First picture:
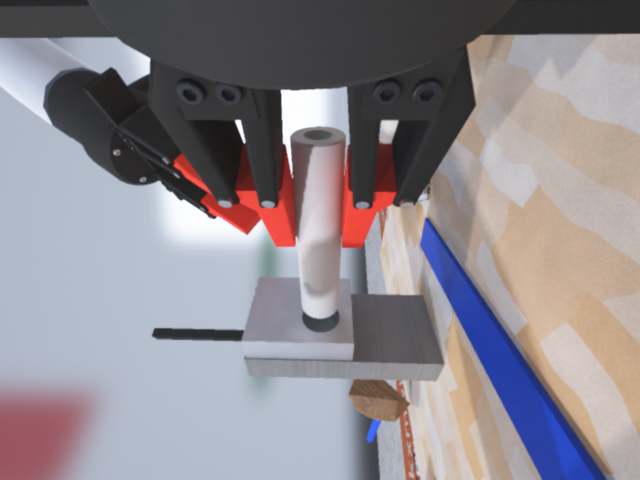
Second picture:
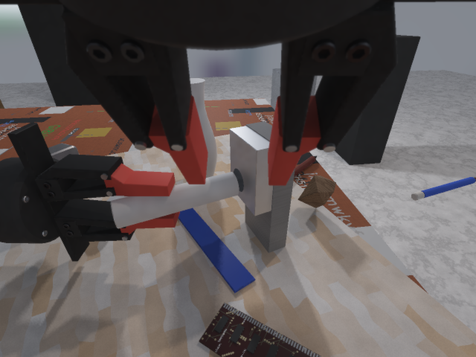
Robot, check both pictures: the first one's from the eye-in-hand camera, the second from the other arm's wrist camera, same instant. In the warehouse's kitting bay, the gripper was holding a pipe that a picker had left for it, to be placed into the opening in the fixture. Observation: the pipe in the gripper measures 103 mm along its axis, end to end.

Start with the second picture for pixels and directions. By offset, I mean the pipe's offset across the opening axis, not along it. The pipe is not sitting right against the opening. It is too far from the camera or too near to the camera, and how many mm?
Too near to the camera, by 4.1 mm.
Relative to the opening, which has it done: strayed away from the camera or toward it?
toward
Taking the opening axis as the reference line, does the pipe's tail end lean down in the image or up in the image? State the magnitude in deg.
0 degrees
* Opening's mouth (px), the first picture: [320, 316]
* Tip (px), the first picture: [320, 303]
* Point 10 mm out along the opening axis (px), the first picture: [320, 305]
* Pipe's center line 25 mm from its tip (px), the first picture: [319, 274]
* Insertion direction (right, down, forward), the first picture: [0.01, 0.78, 0.62]
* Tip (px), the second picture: [233, 183]
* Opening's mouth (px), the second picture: [238, 180]
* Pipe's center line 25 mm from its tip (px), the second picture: [208, 190]
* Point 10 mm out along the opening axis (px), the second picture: [228, 182]
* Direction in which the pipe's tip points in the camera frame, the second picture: [0.90, -0.23, 0.36]
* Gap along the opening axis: 6.9 mm
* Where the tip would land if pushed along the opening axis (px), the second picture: [240, 181]
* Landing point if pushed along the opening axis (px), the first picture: [320, 310]
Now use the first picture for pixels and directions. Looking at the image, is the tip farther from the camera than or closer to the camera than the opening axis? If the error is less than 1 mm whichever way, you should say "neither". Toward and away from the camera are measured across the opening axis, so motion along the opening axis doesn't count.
Farther
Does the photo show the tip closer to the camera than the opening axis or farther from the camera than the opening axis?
Farther
